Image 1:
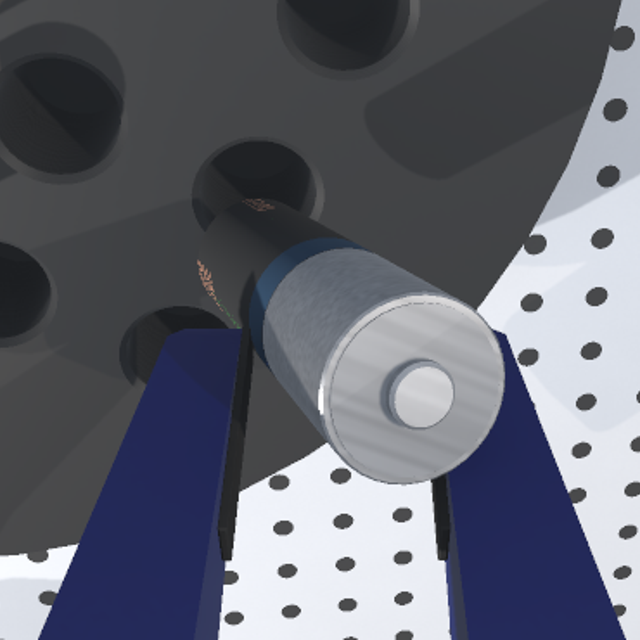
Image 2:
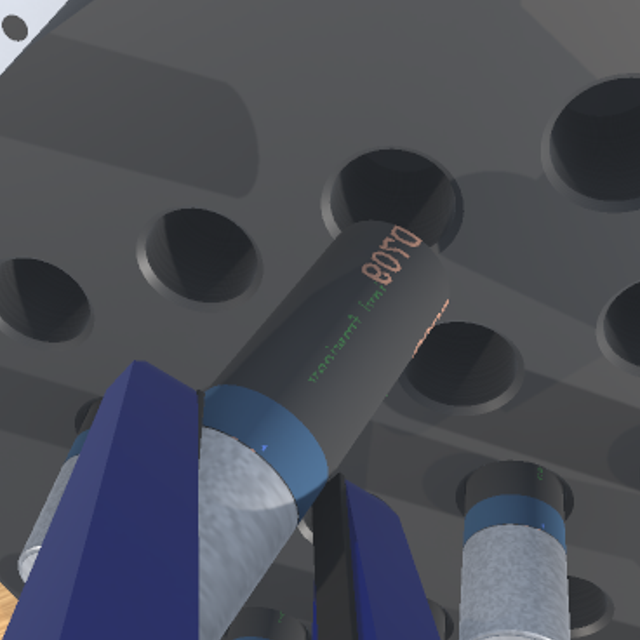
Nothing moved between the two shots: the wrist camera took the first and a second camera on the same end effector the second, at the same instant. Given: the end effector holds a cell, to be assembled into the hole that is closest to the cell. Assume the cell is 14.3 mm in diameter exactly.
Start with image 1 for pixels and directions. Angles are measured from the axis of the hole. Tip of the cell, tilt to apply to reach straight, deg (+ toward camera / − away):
17.6°
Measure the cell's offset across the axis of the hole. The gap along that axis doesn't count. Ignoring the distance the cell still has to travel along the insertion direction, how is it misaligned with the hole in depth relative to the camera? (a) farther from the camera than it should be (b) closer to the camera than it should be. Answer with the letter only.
a
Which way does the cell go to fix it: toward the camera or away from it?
Toward the camera, 1.2 mm.
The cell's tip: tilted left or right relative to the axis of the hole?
Left
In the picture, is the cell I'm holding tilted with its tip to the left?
Yes
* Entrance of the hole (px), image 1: (258,197)
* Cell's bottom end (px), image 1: (257,257)
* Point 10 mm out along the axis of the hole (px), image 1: (261,233)
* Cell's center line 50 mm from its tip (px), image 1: (417,391)
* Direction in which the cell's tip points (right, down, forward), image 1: [-0.31, -0.16, 0.94]
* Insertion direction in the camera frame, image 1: [-0.11, -0.47, 0.88]
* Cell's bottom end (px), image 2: (391,272)
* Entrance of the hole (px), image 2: (391,209)
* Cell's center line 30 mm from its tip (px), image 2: (246,462)
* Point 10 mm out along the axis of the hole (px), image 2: (383,256)
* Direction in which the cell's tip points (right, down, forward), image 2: [0.52, -0.62, 0.59]
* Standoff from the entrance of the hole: 13.6 mm
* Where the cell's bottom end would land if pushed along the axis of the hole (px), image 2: (401,206)
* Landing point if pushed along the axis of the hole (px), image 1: (254,206)
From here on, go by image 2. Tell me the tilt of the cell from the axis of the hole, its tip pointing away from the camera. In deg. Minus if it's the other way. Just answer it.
-7.1
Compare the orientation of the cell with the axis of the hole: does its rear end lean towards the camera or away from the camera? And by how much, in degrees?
Away, 7.1°
